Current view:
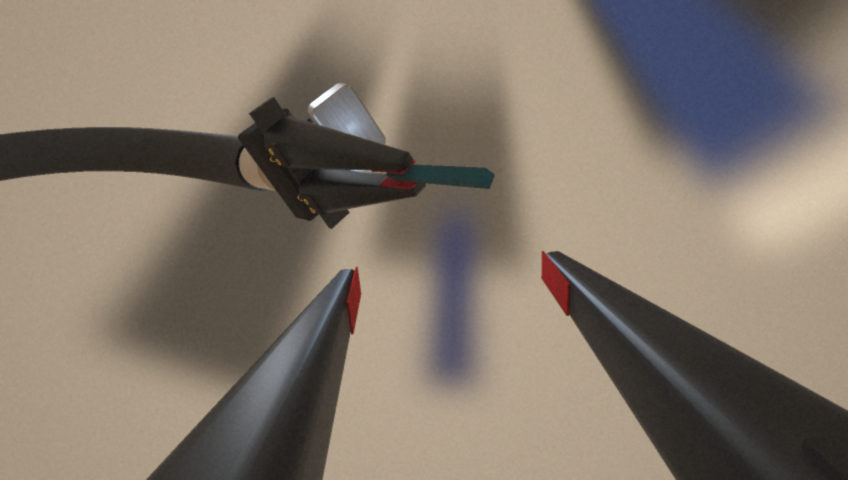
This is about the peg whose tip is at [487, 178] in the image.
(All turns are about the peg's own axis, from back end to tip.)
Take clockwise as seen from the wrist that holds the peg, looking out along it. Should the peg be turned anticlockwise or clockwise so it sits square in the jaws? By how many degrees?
Anticlockwise, 29°
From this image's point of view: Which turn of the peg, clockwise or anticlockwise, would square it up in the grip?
Clockwise
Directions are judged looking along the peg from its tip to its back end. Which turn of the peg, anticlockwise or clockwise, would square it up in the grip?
Clockwise
